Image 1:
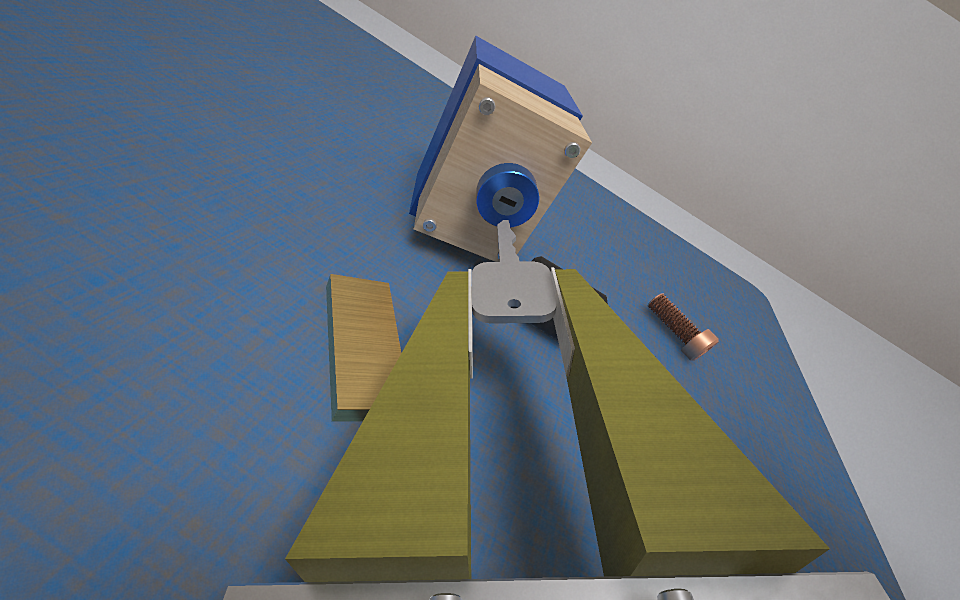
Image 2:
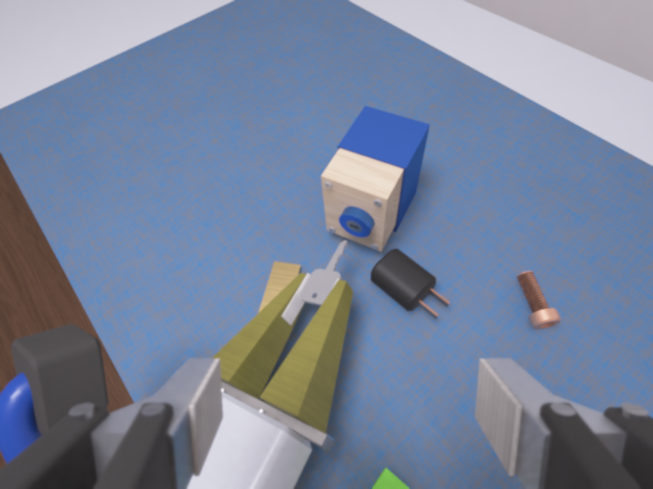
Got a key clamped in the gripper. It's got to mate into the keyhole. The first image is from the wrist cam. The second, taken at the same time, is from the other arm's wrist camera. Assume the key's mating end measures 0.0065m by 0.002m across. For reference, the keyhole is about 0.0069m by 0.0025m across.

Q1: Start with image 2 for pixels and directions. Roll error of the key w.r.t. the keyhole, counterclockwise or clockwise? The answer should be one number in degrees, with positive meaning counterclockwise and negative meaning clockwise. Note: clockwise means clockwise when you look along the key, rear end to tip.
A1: 27.0
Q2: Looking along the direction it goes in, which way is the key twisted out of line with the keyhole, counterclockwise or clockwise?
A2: It's twisted 27.0° counterclockwise out of line.
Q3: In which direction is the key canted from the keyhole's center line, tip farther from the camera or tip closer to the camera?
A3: Closer
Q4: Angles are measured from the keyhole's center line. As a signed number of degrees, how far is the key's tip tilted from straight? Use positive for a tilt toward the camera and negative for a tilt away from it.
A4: +1.6°
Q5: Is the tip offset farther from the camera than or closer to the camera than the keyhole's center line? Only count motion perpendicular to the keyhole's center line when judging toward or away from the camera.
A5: Farther
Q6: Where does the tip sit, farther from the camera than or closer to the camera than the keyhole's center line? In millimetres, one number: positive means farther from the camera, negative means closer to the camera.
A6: 2.8
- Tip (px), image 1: (505,222)
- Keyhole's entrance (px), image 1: (508,201)
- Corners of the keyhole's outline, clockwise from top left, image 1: (501,195), (517,202), (514,207), (498,200)
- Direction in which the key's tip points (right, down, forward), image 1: [0.00, -0.68, 0.73]
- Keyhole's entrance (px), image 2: (354,226)
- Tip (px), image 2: (346,241)
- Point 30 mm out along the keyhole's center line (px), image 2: (335,259)
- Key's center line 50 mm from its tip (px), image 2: (312,301)
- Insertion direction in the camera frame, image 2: [0.46, -0.77, 0.44]
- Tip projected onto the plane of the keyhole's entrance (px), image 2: (353,228)
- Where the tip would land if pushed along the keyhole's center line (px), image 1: (503,206)
